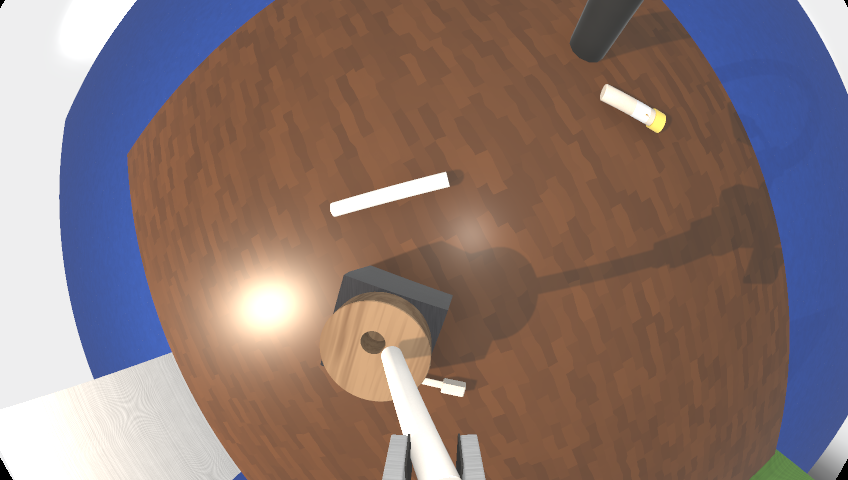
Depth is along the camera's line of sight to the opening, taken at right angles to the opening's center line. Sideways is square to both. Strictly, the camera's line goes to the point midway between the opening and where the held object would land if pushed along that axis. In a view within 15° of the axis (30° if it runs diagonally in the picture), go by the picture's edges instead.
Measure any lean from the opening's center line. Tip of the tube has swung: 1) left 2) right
1

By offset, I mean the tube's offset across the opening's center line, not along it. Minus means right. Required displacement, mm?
15.5 mm

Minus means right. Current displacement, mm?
-15.5 mm
